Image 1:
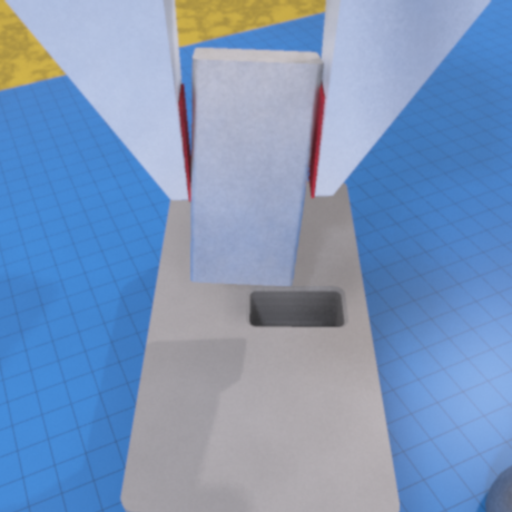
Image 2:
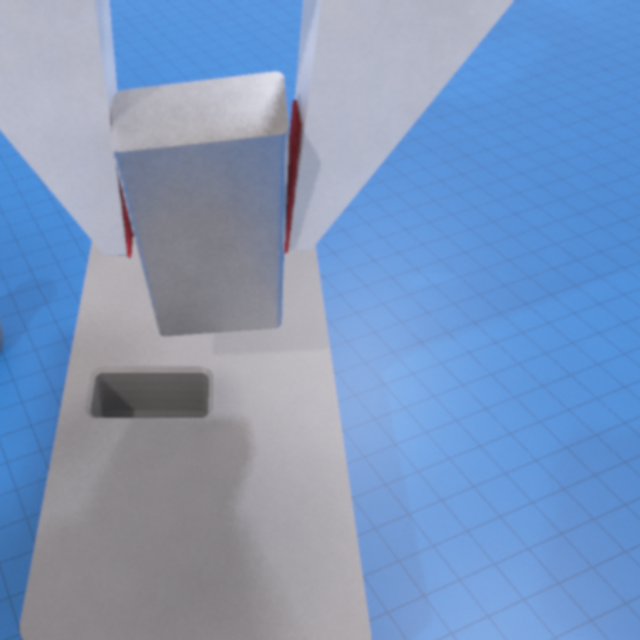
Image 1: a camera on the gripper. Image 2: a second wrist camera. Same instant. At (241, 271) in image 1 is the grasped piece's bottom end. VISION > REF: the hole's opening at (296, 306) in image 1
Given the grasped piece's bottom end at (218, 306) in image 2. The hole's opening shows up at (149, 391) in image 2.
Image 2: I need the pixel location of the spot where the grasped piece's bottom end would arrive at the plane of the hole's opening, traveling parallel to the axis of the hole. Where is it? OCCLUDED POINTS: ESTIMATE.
(217, 372)

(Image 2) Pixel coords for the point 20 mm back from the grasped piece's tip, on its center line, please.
(212, 244)

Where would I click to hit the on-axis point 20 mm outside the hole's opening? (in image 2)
(143, 326)

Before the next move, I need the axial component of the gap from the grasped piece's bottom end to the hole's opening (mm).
19.9

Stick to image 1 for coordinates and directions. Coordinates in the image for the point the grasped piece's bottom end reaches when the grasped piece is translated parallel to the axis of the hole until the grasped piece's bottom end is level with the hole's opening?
(242, 321)

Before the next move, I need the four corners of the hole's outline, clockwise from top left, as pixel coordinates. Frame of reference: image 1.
(249, 288), (341, 288), (345, 325), (249, 324)

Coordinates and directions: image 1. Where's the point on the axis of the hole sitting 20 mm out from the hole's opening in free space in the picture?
(301, 254)

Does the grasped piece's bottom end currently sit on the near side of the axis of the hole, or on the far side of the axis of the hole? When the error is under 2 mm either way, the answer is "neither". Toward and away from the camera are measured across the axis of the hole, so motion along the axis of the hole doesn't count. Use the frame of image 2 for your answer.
far side

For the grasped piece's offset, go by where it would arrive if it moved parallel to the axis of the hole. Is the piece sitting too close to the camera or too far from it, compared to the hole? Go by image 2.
Too far

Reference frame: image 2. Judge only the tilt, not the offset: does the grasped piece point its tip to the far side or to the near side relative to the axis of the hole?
far side

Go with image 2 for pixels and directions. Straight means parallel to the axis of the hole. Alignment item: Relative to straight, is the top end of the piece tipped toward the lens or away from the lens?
The top end is tipped 14° toward the lens.

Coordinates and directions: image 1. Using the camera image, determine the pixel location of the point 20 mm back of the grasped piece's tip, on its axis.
(246, 196)

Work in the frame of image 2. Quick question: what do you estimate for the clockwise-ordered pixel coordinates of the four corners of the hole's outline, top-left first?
(95, 369), (209, 369), (208, 415), (88, 414)

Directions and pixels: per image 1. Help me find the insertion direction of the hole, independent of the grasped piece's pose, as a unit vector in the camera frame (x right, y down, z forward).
[0.06, 0.63, 0.77]

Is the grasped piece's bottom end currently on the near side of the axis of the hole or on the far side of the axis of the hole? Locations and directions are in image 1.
near side

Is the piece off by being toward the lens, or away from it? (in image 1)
Toward the lens, 6.7 mm.
